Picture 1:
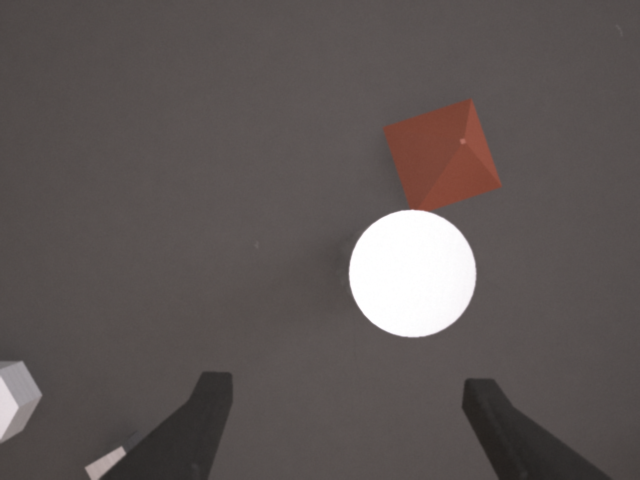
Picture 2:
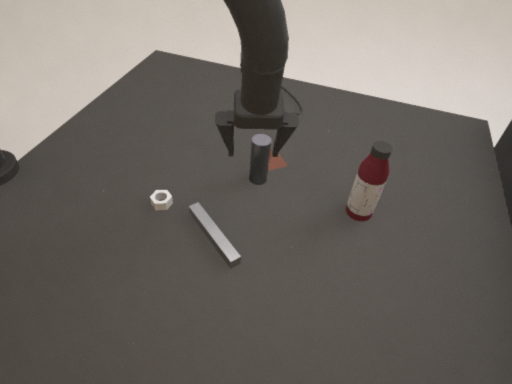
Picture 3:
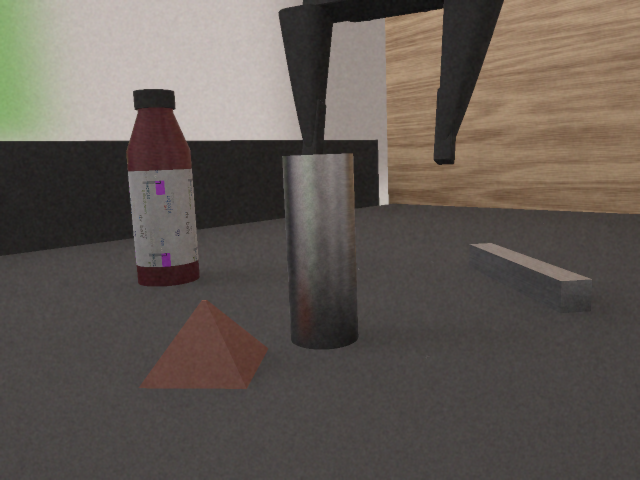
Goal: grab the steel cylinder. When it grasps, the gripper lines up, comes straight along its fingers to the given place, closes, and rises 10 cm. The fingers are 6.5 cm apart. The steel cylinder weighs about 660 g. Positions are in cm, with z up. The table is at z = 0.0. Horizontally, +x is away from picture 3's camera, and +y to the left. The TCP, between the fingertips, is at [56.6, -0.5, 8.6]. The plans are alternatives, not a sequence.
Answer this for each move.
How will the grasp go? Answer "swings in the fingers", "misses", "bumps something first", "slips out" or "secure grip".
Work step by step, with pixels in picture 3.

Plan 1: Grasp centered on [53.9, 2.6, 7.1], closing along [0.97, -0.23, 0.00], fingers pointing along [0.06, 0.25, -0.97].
Open fingertips: [299, 204] and [331, 193]
Their height above the table: 7.1 cm
Way in: clear.
The fingers overlap it by 2.3 cm from their tips.
Width at the pads: 3.4 cm
Once gripped, the pads press on it head-on.
Weight: about 660 g
Center of mass: [321, 248]
The pads can hold that.
Answer: secure grip

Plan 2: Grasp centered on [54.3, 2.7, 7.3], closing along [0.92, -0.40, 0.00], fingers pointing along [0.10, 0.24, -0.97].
Open fingertips: [284, 198] and [339, 189]
Their height above the table: 7.3 cm
Way in: clear.
The fingers overlap it by 2.0 cm from their tips.
Width at the pads: 3.4 cm
Once gripped, the pads press on it head-on.
Weight: about 660 g
Center of mass: [321, 248]
The pads can hold that.
Answer: secure grip
